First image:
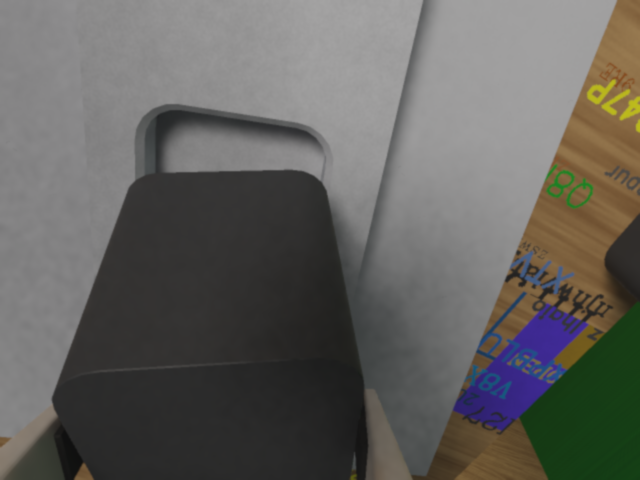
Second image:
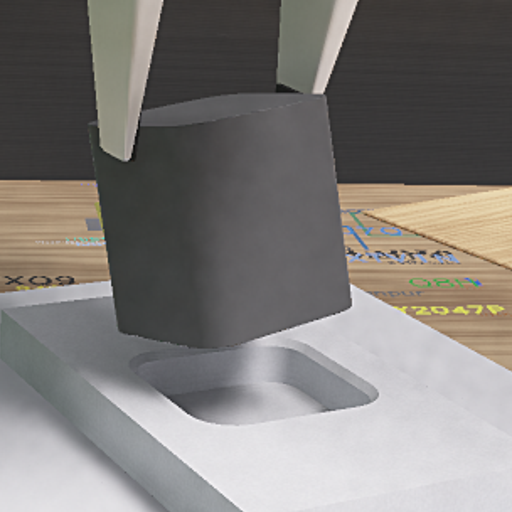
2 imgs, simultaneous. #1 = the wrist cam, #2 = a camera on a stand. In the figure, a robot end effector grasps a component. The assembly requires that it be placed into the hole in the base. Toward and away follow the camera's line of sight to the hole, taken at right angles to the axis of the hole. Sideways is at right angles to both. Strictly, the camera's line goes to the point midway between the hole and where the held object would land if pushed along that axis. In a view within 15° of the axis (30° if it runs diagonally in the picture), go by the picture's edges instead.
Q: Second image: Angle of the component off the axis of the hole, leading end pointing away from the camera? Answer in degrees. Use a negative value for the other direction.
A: -6
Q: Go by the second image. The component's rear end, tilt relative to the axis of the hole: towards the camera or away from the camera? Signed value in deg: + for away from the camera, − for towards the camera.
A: 6
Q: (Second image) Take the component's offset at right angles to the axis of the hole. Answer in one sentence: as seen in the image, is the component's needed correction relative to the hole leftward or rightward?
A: Its needed correction is rightward.
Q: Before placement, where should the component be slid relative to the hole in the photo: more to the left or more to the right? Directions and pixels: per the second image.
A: It should be slid more to the right.
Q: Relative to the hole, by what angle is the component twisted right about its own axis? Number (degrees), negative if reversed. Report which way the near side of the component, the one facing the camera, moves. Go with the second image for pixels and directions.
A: 8
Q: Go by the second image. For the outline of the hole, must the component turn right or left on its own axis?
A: Left
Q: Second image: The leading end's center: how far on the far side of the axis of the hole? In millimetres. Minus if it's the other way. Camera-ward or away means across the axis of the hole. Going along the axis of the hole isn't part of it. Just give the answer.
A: 2.9
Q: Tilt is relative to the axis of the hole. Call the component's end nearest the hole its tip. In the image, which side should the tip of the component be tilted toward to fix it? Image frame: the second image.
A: Left
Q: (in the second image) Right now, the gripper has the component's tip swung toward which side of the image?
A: Right
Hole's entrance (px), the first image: [231, 206]
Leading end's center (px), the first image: [234, 250]
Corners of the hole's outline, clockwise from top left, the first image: [141, 106], [331, 135], [304, 289], [143, 268]
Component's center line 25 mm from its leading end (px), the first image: [230, 322]
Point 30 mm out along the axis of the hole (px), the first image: [212, 259]
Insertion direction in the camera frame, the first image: [-0.02, -0.47, 0.88]
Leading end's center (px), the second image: [234, 317]
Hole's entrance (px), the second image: [252, 377]
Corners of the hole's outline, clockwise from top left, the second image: [123, 357], [285, 335], [386, 398], [213, 427]
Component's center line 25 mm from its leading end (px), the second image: [221, 223]
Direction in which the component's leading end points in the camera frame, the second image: [0.13, 0.98, 0.14]
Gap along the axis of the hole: 15.1 mm
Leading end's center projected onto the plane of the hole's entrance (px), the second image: [231, 372]
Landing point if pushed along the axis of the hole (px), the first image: [241, 224]
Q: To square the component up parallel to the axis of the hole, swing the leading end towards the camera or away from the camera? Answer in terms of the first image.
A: Away
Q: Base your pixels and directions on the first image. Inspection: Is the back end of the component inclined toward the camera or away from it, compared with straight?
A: The back end is inclined 9° away from the camera.
